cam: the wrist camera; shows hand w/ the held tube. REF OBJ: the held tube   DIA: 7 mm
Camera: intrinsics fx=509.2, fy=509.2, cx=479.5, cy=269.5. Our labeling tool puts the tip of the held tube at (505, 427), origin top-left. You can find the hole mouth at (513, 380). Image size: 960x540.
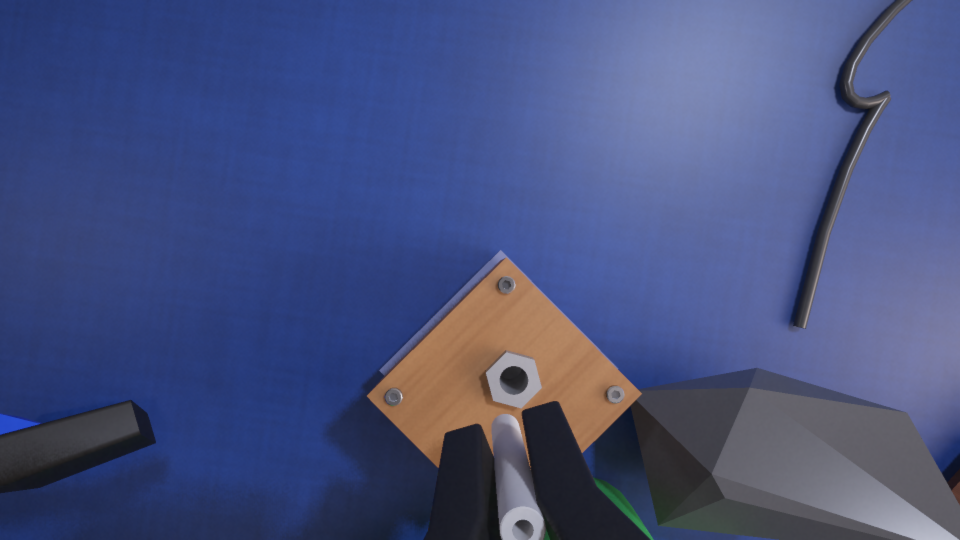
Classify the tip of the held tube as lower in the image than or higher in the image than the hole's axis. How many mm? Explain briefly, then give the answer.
Tip at (505, 427), hole at (513, 380)
Gap along the axis ≈ 12.9 mm
Pushed straight in, it lands at (502, 413)
Its miss has a component of 33.1 px down in the image
Scale that way ≈ 3.64 px/mm
Offset = 33.1 / 3.64 = 9.1 mm
Final answer: 9.1 mm lower
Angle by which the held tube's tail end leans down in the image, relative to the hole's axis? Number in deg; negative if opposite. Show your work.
Tip at (505, 427)
50 mm back along its center line: (522, 529)
If it were straight, that would be at (522, 529)
The difference has a component of 0.0 px down in the image
At about 6.61 px/mm, that's 0.0 / 6.61 = 0.0 mm
Its tail end leans asin(0.0 / 50) = 0° that way
Final answer: 0
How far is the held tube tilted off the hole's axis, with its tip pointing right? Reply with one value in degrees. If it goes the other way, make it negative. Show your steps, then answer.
Tip at (505, 427)
50 mm back along its center line: (522, 529)
If it were straight, that would be at (522, 529)
The difference has a component of 0.0 px right
At about 6.61 px/mm, that's 0.0 / 6.61 = 0.0 mm
Its tail end leans asin(0.0 / 50) = 0° that way
Final answer: 0
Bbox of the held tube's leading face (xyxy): [491, 414, 519, 441]
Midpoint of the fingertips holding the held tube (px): (515, 457)
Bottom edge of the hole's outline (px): (513, 394)
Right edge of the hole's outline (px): (528, 380)
